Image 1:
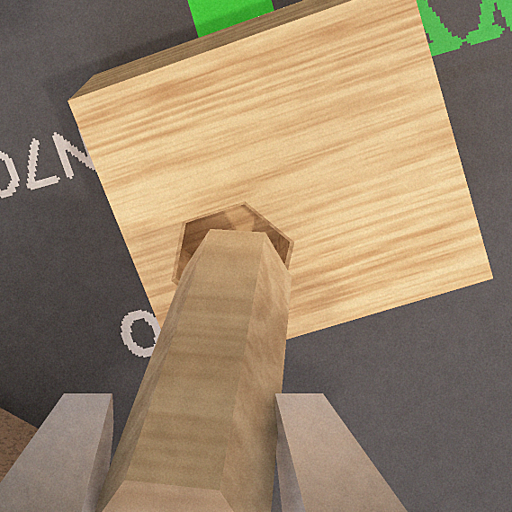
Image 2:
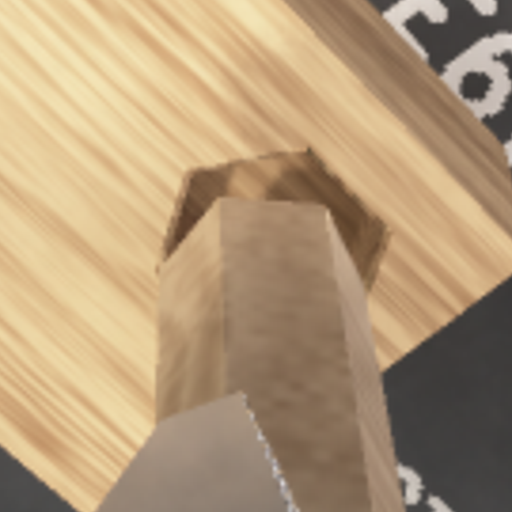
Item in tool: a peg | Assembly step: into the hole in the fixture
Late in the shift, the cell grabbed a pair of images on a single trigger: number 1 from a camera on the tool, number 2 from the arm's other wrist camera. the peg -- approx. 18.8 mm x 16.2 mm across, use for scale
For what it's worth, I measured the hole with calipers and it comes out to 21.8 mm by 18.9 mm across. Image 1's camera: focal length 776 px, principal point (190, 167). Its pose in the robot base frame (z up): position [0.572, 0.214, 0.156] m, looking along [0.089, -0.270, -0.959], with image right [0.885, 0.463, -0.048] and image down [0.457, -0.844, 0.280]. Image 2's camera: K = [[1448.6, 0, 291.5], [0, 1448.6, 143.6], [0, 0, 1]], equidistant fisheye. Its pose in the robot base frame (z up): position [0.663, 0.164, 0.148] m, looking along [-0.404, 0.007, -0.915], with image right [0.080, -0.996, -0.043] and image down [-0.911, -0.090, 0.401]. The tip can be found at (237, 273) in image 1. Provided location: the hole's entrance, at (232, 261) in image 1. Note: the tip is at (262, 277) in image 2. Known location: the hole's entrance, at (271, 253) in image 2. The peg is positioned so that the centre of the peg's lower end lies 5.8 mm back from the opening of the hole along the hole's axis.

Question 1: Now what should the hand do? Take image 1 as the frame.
Swing the peg's rear end 7 deg to the right and 3 deg nearer to the camera, pivoting on its tip. Twist it 20 deg anticlockwise, as seen from its rear end. Then slide it straight in.
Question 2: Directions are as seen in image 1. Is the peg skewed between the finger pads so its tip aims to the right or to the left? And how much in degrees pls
9 deg right
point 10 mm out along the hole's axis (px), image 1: (232, 285)
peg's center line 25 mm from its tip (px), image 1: (218, 354)
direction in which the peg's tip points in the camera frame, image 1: [0.16, -0.34, 0.93]
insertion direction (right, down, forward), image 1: [0.05, -0.28, 0.96]
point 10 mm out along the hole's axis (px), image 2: (265, 306)
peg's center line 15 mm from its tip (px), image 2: (269, 377)
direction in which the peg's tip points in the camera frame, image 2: [-0.06, -0.47, 0.88]
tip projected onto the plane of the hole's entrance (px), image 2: (265, 247)
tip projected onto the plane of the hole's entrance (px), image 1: (236, 260)
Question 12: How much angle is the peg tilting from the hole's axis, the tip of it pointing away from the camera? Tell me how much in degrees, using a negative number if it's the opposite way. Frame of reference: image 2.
-4
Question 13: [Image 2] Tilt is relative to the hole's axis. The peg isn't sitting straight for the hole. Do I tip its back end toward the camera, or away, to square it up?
Toward
